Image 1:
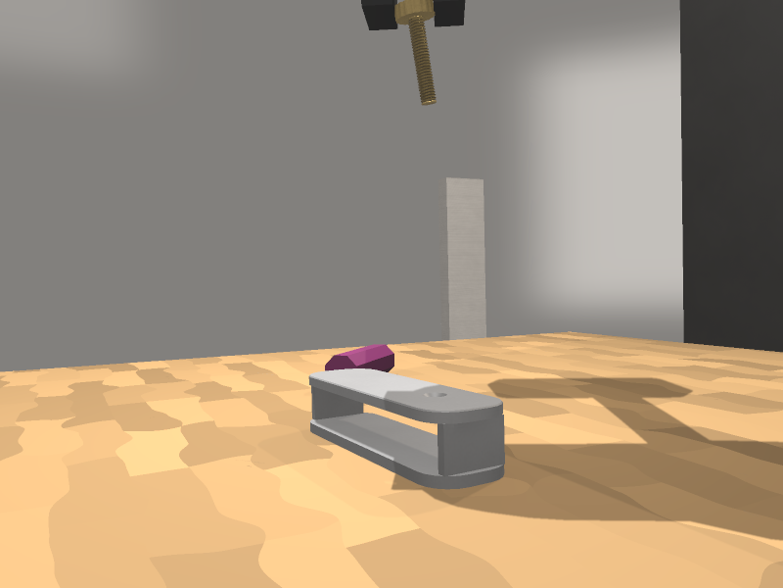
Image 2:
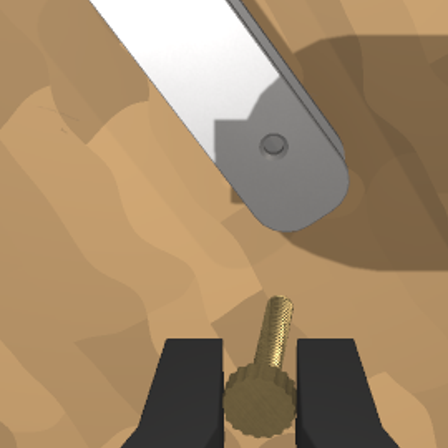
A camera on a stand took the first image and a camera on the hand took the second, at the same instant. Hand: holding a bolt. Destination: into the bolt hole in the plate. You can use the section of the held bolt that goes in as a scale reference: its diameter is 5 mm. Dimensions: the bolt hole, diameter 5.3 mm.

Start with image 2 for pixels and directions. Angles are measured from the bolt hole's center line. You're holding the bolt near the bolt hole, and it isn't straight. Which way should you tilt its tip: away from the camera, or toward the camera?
away
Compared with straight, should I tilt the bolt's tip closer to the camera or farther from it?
Farther from the camera.
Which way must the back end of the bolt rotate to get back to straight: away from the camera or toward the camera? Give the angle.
Toward the camera, 5.7°
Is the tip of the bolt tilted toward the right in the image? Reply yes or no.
yes
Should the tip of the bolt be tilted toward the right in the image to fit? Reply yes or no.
no
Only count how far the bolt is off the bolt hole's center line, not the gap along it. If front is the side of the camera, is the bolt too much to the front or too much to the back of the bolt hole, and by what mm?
Too much to the front, 1.0 mm.
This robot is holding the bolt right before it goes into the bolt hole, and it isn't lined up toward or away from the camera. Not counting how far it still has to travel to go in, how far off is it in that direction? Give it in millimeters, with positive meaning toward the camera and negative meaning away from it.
+1.0 mm
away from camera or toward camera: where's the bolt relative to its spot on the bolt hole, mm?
toward camera, 1.0 mm
